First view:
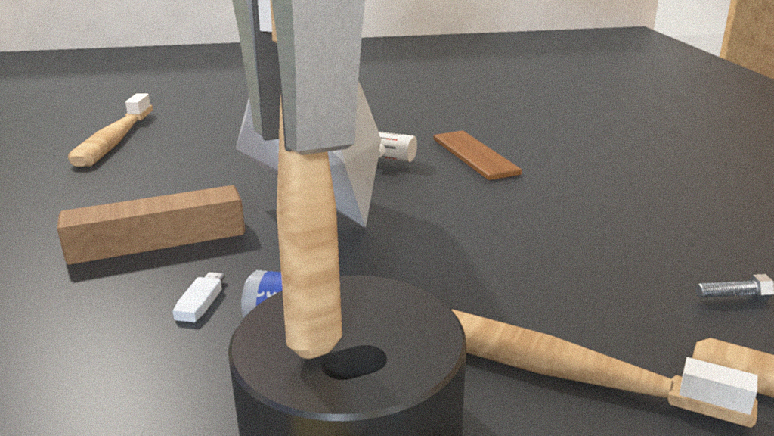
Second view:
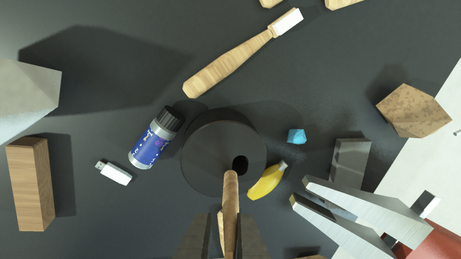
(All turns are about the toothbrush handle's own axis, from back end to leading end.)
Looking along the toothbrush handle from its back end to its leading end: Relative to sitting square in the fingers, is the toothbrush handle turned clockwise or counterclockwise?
counterclockwise
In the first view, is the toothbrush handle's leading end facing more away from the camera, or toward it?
away
